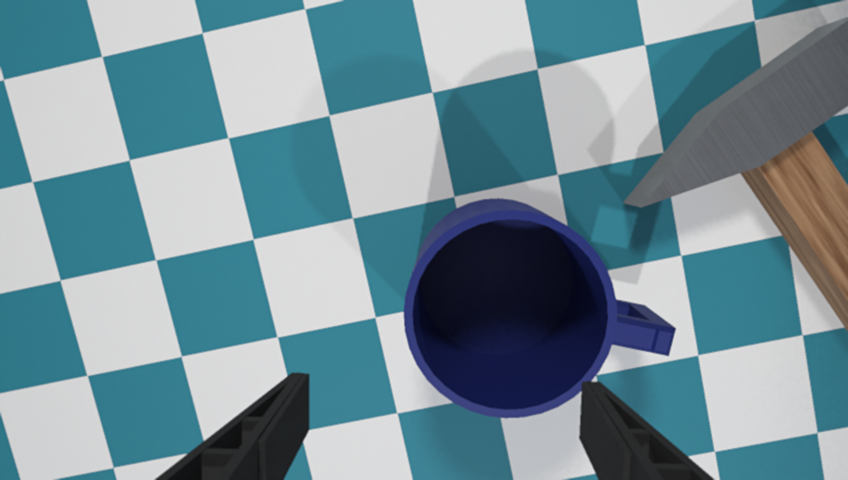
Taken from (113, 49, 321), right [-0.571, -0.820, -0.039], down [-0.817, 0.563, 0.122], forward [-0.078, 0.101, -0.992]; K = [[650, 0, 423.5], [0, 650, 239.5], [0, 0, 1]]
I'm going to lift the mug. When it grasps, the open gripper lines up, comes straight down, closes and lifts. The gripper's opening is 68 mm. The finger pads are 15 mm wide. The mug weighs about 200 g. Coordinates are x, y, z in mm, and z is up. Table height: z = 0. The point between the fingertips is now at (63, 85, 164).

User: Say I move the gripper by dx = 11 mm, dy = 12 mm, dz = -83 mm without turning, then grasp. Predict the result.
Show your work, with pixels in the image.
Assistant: Open fingertips: (314, 315) and (493, 320)
Their height above the table: 82 mm
Way in: clear.
Between the pads: nothing. They close 5 mm short of it.
Answer: The fingers miss it, and close on air.
